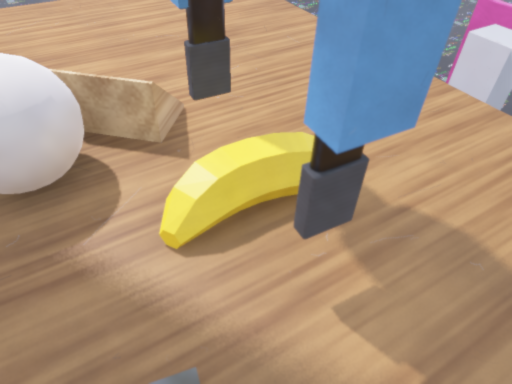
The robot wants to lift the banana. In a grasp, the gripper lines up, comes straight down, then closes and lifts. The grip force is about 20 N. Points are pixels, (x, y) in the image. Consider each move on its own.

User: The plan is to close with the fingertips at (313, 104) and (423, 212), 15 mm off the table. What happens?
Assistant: The fingers miss it, and close on air.

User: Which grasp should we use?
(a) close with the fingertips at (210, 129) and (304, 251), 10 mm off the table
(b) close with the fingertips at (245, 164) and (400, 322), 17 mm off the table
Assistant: (a)

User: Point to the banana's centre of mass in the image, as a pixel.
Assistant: (257, 177)

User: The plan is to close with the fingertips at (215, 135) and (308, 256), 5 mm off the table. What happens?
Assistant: It's held firmly, and lifts cleanly.

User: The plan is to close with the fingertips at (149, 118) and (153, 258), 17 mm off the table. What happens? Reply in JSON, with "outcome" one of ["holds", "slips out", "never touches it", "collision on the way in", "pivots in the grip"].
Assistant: {"outcome": "collision on the way in"}

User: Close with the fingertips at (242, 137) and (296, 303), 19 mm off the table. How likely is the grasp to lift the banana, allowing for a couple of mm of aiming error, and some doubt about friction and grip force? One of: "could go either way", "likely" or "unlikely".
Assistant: could go either way
